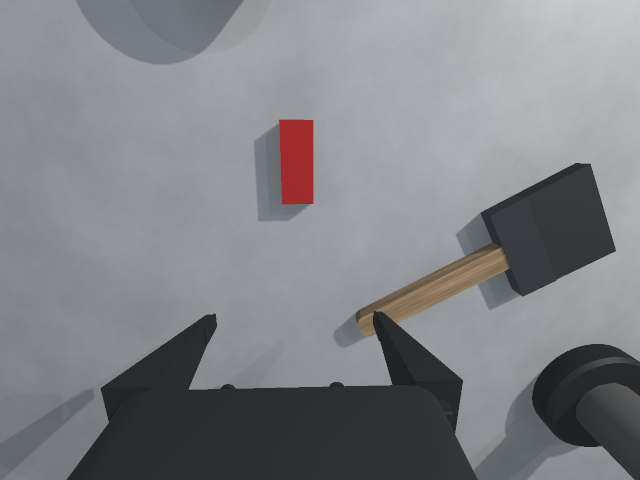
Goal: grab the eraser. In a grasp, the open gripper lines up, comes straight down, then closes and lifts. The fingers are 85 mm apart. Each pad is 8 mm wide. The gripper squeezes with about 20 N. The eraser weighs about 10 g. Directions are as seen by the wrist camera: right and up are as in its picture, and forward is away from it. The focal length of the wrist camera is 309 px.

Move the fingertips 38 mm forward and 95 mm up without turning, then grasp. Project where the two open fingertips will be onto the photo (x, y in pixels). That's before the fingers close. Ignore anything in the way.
(235, 162) and (363, 161)

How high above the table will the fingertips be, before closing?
3 mm

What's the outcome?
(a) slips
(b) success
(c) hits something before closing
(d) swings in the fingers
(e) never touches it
b
